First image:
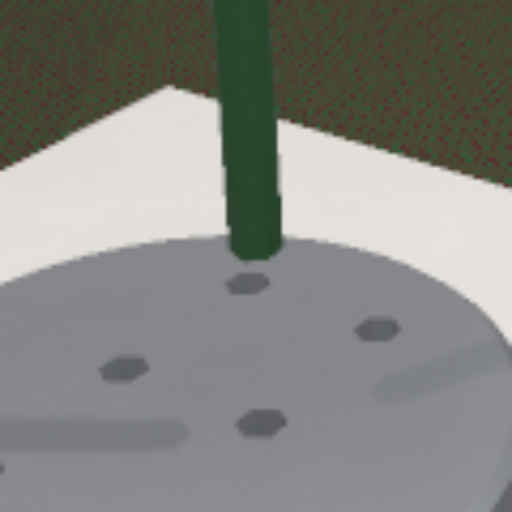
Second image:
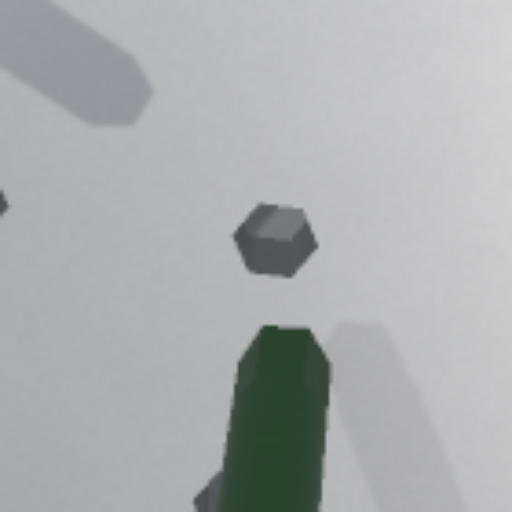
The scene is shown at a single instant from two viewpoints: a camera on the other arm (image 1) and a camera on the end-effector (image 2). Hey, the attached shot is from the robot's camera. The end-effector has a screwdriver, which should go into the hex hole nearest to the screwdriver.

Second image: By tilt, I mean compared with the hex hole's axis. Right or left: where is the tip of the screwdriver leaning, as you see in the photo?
right
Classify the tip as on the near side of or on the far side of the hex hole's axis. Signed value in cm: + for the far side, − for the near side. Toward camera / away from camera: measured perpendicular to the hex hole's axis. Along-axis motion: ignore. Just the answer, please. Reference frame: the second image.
-0.25
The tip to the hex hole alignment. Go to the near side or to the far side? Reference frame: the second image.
Far side
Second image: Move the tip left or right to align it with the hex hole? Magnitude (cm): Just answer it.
0.05 cm left
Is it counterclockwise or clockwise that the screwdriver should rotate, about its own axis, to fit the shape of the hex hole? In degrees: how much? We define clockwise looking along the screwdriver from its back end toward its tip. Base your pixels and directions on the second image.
7 degrees clockwise
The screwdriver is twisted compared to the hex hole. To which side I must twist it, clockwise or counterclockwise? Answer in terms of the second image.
Clockwise
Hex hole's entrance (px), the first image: (261, 423)
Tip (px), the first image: (256, 251)
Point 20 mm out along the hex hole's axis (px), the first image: (248, 304)
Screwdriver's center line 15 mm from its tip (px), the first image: (250, 148)
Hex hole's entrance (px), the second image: (275, 240)
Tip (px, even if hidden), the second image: (285, 361)
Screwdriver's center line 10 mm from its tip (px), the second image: (278, 420)
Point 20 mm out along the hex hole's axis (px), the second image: (278, 340)
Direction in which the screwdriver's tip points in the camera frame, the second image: [0.09, -0.41, 0.91]
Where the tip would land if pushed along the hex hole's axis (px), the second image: (280, 213)
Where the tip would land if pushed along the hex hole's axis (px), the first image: (275, 428)
